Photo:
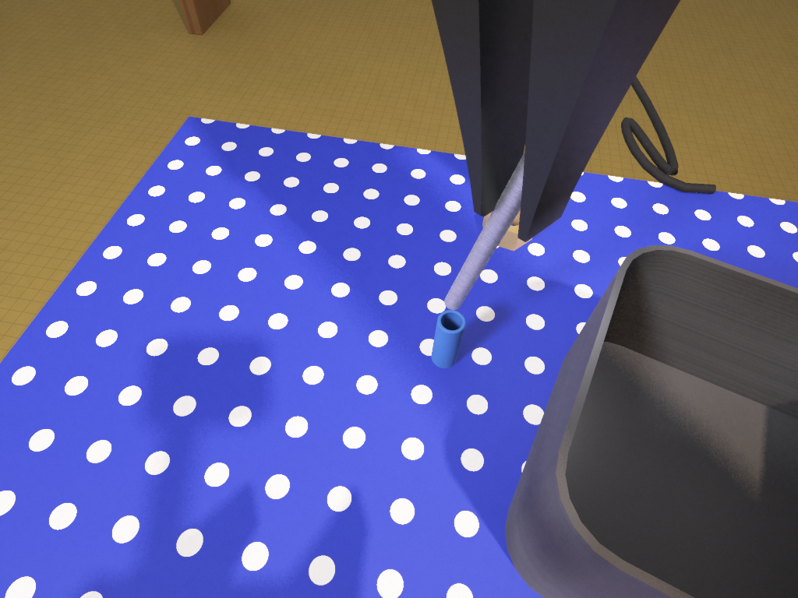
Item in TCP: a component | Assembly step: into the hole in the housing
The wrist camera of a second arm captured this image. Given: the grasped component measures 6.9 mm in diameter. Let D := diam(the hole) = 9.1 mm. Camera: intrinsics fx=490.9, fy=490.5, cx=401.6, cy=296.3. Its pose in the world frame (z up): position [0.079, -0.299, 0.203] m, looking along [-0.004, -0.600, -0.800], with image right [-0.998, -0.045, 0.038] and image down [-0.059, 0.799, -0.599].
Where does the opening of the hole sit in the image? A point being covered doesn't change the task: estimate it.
(451, 321)
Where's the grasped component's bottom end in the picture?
(452, 302)
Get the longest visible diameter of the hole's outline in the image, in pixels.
22 px
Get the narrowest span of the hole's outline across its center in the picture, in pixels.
17 px
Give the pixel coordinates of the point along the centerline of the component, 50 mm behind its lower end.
(495, 229)
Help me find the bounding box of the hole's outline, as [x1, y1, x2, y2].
[441, 312, 462, 330]
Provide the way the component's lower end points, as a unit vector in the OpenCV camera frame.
[-0.17, 0.46, 0.87]
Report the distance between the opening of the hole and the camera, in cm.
21.0 cm
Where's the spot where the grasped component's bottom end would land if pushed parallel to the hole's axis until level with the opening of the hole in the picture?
(448, 323)
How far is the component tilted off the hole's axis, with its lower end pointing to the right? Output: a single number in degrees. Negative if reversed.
-10
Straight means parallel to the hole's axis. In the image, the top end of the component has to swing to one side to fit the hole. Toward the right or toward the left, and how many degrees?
Toward the left, 10°
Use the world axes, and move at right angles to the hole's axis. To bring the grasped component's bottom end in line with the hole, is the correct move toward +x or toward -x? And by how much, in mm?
-x, 1 mm
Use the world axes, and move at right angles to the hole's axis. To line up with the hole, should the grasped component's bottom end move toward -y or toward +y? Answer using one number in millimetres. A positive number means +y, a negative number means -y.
-1
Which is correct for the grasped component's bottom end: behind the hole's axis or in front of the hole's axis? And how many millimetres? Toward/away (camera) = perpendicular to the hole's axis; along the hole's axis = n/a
In front, 1 mm
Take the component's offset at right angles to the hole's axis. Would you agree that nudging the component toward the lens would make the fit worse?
Yes
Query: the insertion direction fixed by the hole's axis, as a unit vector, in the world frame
[0.00, 0.00, -1.00]
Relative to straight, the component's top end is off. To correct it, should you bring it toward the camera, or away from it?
away
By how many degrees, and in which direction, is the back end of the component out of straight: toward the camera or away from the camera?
7°, toward the camera
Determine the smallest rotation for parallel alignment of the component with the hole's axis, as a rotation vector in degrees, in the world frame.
[8, 8, 0]
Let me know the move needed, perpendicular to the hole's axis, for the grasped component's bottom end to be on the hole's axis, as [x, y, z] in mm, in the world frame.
[-1.5, -1.3, 0.0]
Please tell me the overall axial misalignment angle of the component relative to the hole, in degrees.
12°
